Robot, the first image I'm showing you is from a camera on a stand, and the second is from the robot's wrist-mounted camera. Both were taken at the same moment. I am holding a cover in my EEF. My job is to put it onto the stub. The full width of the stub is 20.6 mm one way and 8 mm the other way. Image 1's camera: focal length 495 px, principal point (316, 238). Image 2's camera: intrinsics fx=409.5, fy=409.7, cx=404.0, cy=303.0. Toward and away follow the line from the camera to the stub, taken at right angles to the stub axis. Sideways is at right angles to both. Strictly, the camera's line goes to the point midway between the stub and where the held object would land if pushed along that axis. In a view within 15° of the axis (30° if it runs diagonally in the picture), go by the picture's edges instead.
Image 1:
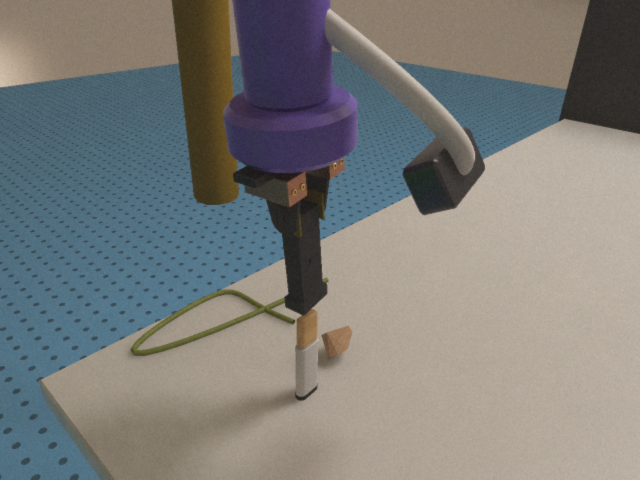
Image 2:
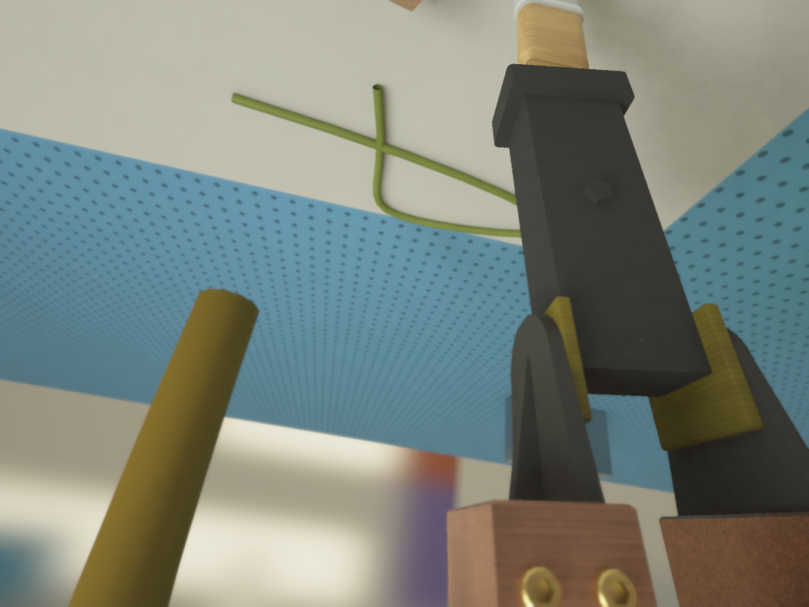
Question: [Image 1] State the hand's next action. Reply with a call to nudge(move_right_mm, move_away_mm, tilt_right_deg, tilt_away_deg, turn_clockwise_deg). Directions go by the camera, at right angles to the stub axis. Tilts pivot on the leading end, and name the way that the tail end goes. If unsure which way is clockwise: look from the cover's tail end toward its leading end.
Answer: nudge(0.4, -0.3, 4, 4, 5)

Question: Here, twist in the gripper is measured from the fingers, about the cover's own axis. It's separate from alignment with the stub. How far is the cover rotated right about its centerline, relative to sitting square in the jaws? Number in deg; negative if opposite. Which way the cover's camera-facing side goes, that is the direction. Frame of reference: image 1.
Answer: 0
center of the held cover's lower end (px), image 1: (306, 300)
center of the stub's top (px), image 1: (307, 314)
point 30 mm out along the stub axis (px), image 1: (307, 281)
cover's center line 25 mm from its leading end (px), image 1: (304, 273)
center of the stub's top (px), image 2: (553, 69)
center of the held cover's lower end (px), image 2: (554, 99)
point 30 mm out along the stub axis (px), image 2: (559, 139)
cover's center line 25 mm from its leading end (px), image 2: (570, 165)
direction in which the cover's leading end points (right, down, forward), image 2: [0.03, -0.88, 0.48]
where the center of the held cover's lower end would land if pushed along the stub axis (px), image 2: (552, 71)
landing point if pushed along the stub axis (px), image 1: (306, 314)
